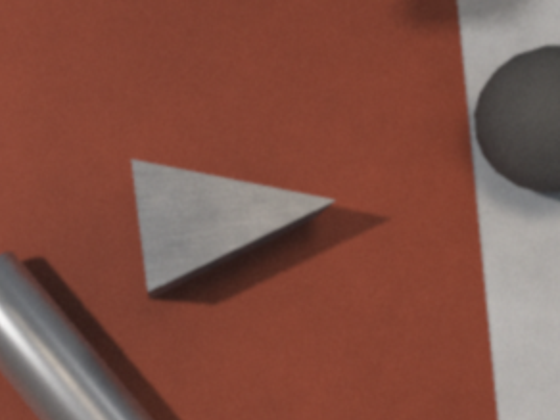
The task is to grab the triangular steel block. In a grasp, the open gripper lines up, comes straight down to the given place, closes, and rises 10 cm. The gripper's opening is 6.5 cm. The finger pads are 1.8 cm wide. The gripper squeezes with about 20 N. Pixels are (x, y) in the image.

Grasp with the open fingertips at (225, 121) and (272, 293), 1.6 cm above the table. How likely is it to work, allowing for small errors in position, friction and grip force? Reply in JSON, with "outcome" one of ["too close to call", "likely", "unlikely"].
{"outcome": "likely"}
